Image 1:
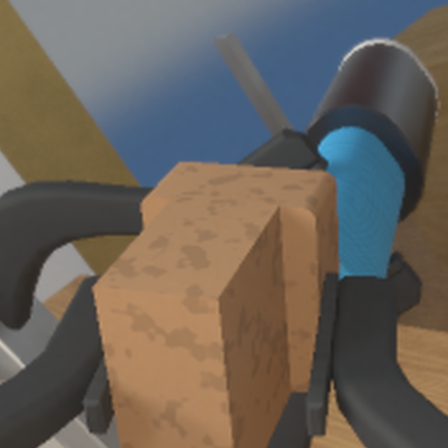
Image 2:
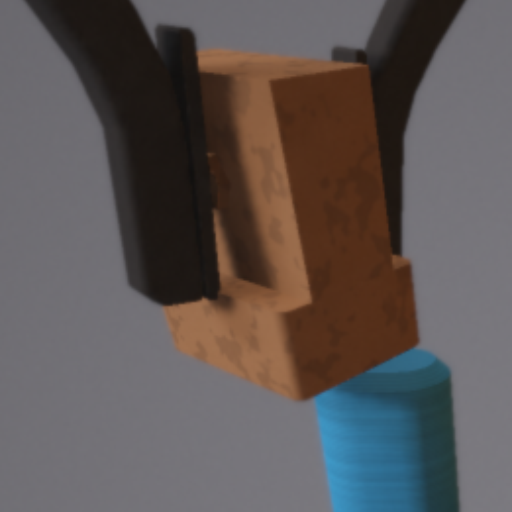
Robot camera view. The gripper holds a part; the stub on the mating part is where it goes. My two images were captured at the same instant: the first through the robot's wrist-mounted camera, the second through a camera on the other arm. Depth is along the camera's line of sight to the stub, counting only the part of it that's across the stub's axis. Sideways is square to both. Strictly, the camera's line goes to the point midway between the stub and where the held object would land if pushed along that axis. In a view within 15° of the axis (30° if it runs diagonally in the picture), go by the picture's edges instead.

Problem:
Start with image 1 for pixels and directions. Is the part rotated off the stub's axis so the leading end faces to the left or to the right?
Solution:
Right
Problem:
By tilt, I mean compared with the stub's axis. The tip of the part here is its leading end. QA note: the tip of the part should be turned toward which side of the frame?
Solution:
Left
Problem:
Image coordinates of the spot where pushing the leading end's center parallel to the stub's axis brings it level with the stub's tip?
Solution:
(264, 251)
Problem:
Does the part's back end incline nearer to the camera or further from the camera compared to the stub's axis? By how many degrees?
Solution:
5 degrees further
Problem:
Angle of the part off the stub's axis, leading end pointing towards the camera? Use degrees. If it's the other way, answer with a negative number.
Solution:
5
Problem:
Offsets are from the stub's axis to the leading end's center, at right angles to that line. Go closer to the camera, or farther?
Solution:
Farther.
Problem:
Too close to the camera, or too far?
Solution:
Too close.
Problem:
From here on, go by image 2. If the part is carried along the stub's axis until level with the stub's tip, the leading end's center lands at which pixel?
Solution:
(301, 359)
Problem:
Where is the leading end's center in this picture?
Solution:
(298, 346)
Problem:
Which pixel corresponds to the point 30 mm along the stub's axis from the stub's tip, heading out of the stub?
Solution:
(352, 118)
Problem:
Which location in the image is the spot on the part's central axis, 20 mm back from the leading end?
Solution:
(266, 194)
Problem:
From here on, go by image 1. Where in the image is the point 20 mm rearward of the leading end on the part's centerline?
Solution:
(213, 333)
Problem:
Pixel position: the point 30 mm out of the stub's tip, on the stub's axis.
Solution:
(271, 430)
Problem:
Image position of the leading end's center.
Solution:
(261, 257)
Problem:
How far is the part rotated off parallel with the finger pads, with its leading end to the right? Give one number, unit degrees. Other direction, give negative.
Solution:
9
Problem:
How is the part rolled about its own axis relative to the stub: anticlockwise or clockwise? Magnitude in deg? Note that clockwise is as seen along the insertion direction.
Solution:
37 degrees clockwise
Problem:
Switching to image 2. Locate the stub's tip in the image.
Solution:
(380, 359)
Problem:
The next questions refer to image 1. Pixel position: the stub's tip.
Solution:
(312, 311)
